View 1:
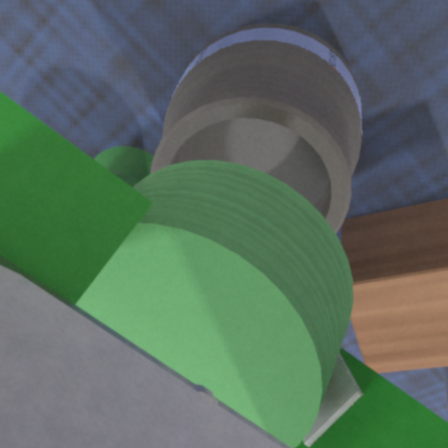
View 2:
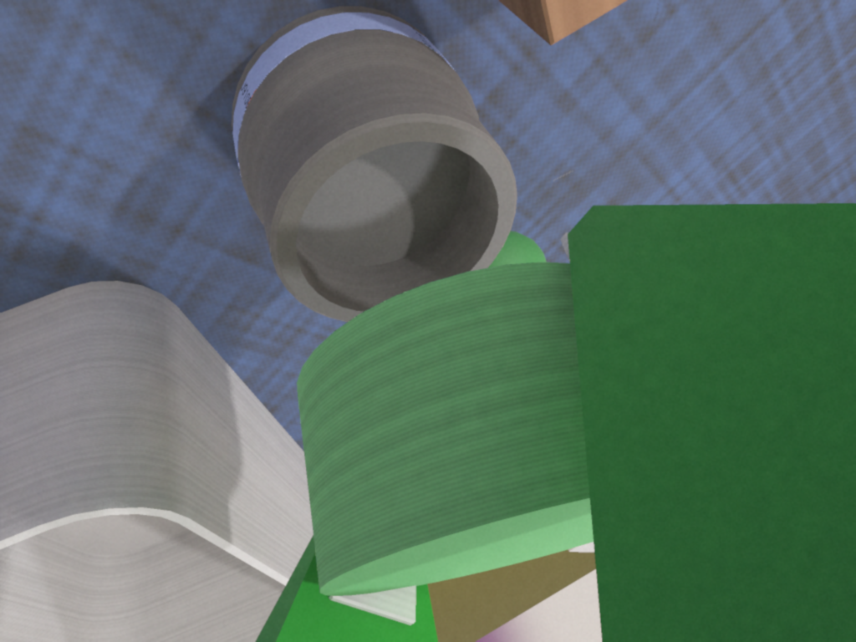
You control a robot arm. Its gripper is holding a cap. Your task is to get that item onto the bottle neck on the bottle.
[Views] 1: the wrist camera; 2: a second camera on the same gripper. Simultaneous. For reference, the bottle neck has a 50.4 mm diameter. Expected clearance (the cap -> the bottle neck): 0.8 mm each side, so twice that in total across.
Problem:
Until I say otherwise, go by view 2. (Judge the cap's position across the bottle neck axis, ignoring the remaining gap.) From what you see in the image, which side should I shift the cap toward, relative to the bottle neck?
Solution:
The left
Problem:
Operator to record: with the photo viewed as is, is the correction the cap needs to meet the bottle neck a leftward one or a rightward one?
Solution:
Leftward
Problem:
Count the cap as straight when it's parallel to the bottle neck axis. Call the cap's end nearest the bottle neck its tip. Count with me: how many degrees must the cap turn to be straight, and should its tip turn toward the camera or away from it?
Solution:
9 degrees, away from the camera.
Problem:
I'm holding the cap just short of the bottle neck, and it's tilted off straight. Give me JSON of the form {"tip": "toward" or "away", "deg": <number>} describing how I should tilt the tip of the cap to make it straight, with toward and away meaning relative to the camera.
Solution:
{"tip": "away", "deg": 9}
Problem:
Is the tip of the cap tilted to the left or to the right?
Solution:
The tip is tilted to the right.
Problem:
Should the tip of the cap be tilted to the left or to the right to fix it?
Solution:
The tip should be tilted to the left.
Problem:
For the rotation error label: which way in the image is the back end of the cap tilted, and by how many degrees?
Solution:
Left, 9°
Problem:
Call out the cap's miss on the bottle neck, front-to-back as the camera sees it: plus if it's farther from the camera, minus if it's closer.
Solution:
+1.4 mm
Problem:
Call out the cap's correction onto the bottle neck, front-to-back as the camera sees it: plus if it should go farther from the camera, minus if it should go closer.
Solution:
-1.4 mm
